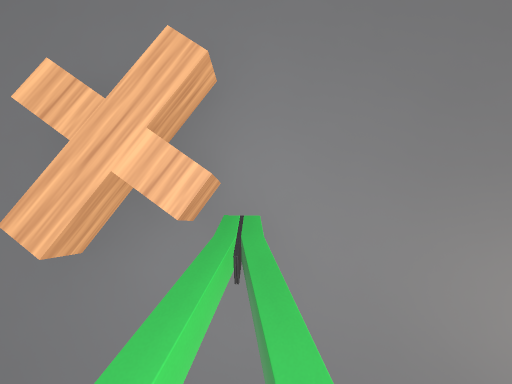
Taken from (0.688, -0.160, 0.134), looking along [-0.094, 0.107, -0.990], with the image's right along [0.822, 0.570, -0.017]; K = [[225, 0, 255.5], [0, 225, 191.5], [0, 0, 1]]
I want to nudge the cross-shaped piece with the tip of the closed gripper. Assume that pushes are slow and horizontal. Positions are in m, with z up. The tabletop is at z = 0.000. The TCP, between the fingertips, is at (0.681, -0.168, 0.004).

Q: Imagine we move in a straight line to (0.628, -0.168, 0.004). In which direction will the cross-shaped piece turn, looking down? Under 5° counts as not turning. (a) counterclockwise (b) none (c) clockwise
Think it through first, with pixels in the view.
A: The push goes from (242, 227) to (169, 177).
In the view, it goes mostly left.
The center of mass is at (123, 142). Projected to the push's height, it's at (131, 147).
The push's line passes through the center of mass.
Pushing left, through the center of mass, slides it with almost no turn.
Answer: b
